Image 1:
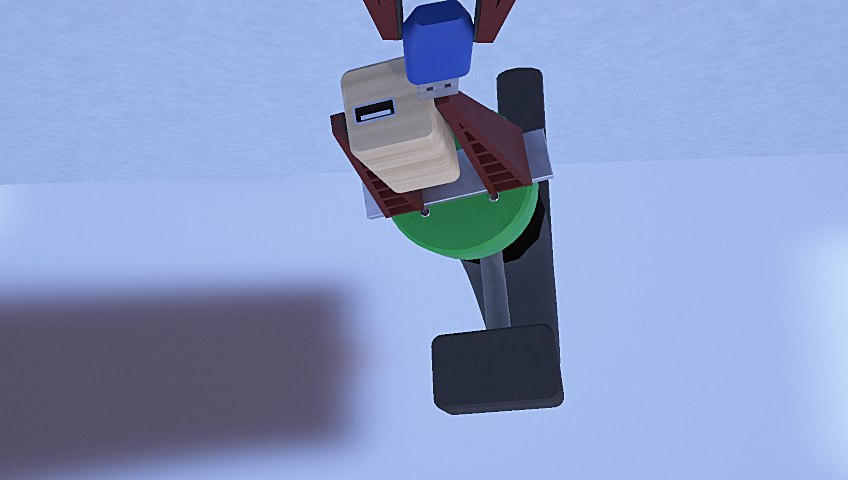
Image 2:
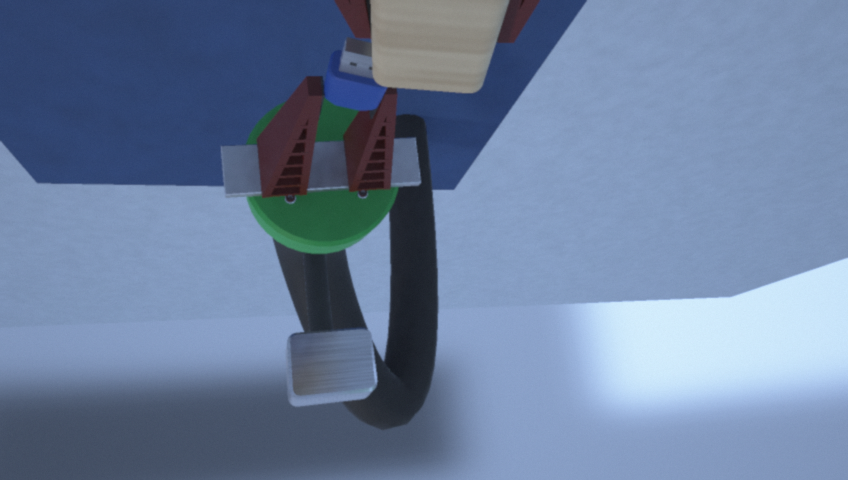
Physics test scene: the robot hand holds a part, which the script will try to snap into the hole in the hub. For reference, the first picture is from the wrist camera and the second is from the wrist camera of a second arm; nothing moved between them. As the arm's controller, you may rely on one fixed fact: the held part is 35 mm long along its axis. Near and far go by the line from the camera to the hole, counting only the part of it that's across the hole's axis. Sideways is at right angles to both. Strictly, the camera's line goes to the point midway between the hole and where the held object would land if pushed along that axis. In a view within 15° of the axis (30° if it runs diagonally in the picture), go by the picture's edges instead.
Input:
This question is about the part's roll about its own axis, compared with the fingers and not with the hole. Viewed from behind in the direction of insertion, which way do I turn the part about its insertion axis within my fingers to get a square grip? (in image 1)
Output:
Clockwise
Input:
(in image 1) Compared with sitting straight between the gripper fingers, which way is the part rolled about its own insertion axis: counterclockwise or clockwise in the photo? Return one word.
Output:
counterclockwise
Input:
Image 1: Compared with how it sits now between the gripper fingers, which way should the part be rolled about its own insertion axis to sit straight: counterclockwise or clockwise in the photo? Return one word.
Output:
clockwise
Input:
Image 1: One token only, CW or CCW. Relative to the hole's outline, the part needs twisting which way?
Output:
CW
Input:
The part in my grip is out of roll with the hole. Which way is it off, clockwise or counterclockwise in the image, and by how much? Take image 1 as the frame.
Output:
Counterclockwise, by 3°.
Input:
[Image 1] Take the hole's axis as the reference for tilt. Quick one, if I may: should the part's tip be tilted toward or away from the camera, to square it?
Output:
Away
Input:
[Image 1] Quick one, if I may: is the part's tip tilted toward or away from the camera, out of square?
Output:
Toward
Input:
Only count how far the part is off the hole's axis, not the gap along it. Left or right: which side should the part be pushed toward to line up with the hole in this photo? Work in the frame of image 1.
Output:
left
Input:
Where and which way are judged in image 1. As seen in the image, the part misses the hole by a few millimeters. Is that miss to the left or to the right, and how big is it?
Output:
To the right, 19.3 mm
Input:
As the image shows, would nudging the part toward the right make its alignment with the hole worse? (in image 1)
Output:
Yes
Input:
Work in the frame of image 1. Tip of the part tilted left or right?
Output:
Left
